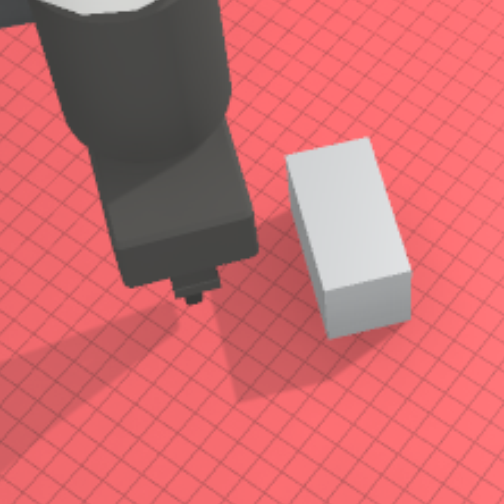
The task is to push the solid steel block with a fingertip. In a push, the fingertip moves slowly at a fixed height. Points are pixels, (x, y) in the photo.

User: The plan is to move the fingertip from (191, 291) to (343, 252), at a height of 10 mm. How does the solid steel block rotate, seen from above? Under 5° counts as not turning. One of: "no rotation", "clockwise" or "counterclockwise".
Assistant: no rotation
